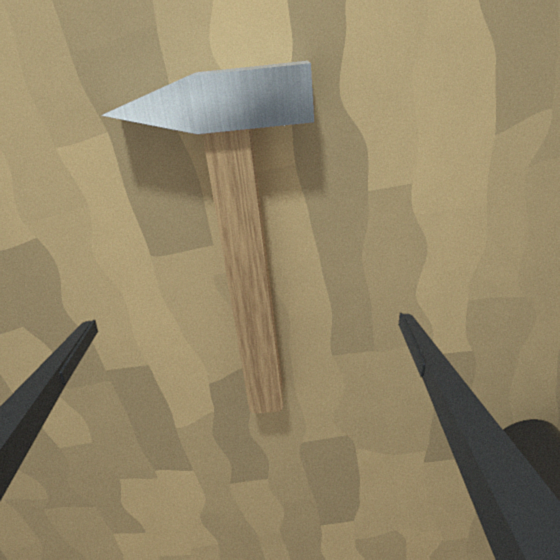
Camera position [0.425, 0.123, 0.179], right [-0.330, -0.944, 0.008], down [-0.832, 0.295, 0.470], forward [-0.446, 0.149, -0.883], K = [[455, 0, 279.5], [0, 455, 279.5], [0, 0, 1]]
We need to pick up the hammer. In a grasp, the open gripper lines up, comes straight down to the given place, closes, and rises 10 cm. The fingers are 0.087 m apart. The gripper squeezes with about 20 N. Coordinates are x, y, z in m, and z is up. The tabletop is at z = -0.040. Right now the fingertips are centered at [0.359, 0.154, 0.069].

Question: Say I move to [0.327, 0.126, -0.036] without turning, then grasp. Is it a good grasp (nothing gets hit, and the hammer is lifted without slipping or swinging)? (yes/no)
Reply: no
